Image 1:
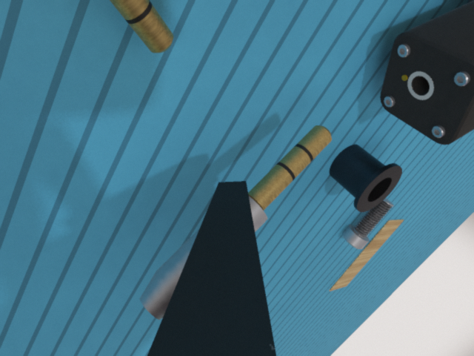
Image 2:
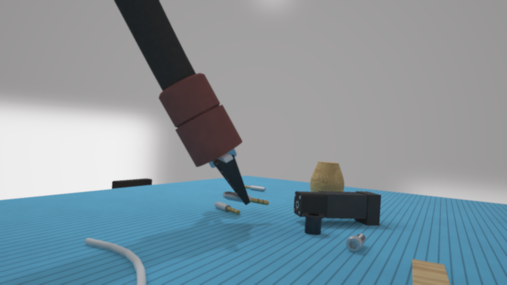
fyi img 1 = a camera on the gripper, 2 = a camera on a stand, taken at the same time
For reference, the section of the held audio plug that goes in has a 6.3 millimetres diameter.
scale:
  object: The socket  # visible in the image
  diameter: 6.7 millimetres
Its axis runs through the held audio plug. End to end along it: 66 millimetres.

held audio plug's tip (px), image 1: (324, 131)
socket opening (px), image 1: (420, 85)
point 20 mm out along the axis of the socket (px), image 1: (375, 109)
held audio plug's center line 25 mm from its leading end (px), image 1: (265, 192)
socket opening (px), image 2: (297, 204)
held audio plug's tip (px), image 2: (268, 203)
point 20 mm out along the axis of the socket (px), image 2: (283, 204)
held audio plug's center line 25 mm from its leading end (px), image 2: (252, 200)
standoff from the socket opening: 41 mm
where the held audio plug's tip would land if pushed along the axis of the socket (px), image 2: (296, 203)
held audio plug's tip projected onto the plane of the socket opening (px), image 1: (424, 79)
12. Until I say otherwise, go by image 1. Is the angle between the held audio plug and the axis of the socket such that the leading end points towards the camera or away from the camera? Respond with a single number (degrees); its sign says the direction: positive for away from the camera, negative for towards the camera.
-3
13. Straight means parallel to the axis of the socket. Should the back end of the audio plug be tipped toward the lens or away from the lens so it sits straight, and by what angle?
Toward the lens, 3°
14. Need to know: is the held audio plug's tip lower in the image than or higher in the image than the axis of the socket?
higher
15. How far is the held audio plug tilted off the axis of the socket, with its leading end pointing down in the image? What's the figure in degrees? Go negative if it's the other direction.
-16
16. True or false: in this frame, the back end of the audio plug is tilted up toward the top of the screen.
False
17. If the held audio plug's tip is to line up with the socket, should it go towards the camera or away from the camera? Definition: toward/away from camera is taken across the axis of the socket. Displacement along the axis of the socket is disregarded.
away
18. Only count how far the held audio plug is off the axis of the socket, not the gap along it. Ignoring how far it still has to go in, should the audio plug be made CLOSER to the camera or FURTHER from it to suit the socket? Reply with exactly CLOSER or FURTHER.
FURTHER
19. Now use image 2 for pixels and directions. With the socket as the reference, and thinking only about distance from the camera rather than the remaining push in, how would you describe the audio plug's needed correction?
Closer to the camera
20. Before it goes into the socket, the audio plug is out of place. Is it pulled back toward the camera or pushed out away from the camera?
Pushed out
